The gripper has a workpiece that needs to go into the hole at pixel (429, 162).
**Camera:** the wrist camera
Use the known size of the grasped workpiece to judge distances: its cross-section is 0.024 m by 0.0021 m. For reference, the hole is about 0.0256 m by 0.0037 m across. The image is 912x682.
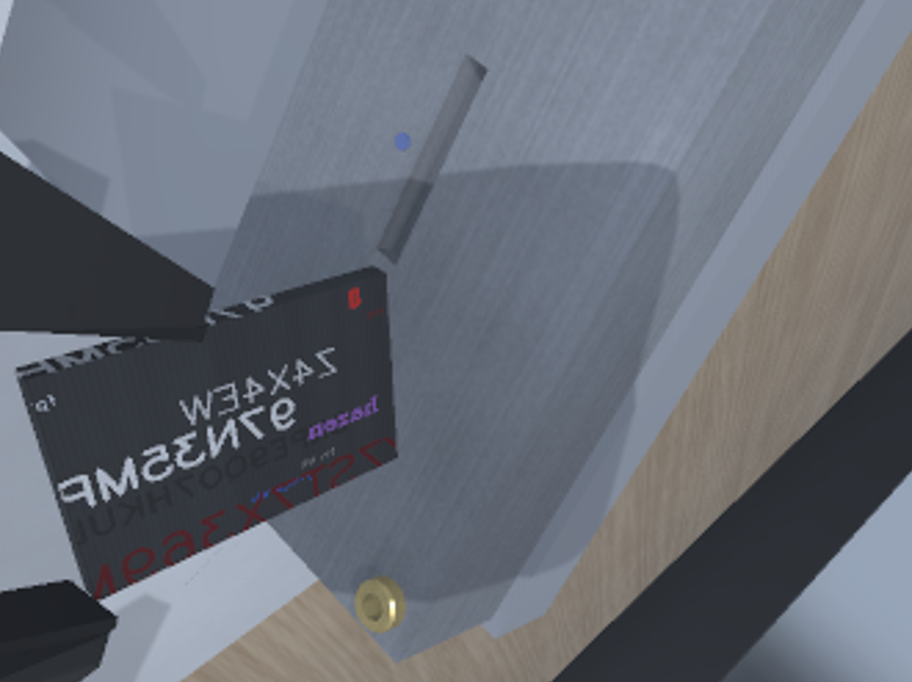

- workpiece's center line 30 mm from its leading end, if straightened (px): [95, 389]
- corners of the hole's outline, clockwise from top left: [466, 52], [488, 69], [395, 265], [376, 248]
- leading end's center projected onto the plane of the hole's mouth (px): [430, 363]
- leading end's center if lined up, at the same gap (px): [385, 154]

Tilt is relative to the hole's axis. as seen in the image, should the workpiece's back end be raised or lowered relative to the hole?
it should be raised.

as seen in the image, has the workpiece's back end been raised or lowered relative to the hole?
it's been lowered.
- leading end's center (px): [387, 366]

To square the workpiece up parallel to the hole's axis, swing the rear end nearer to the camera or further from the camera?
nearer

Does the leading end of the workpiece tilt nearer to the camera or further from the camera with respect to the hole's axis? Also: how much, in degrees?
nearer, 10.8°
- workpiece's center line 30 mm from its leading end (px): [84, 484]

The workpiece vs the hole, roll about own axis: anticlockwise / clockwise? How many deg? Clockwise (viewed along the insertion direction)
anticlockwise, 13.6°

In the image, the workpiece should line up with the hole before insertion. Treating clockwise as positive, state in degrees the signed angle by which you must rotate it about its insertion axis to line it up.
+13.6°
